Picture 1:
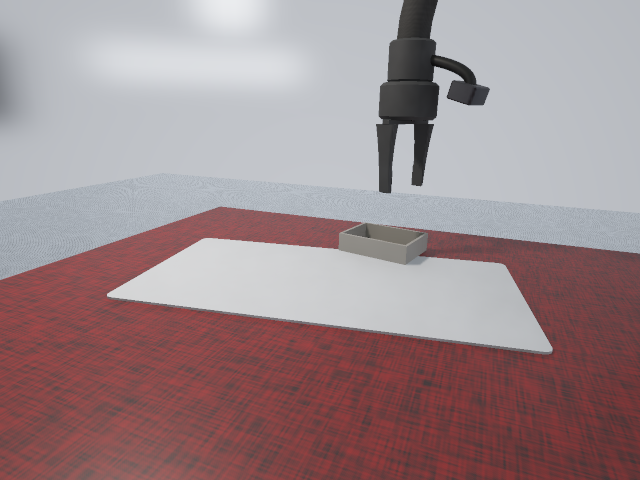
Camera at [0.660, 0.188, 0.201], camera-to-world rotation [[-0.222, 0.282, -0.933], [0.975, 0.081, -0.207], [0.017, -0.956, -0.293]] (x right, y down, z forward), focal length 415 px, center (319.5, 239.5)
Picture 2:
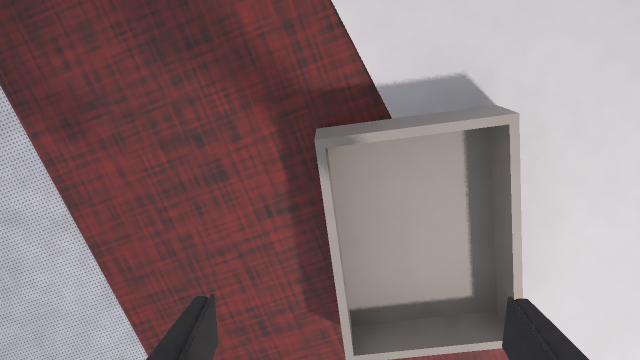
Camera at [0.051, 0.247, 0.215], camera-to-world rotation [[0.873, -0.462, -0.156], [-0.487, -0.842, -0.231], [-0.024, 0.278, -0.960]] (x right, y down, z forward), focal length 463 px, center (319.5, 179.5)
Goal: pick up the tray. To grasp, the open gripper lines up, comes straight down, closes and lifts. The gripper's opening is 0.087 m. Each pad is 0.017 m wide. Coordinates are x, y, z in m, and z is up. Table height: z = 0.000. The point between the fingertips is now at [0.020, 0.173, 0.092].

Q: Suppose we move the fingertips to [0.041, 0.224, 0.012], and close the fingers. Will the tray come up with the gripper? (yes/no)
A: no
